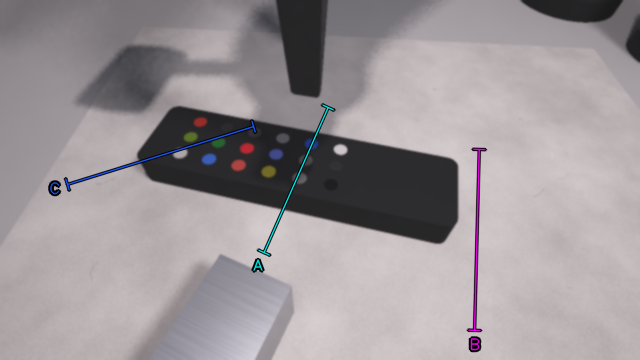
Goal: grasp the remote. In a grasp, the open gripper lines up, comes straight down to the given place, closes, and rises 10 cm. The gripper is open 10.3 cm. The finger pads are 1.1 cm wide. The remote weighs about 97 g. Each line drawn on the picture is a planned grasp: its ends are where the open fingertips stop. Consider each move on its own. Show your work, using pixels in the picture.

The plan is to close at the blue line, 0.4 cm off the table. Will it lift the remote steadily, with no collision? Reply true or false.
Open fingertips: (67, 184) and (253, 126)
Way in: clear.
The fingers overlap it by 1.4 cm from their tips.
They meet a corner or a slope.
That's too steep for friction to hold.
Answer: false

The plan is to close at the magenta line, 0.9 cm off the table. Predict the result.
Open fingertips: (474, 330) and (479, 149)
Way in: clear.
Between the pads: nothing. They close 0.6 cm to the side of it.
Answer: The fingers miss it, and close on air.
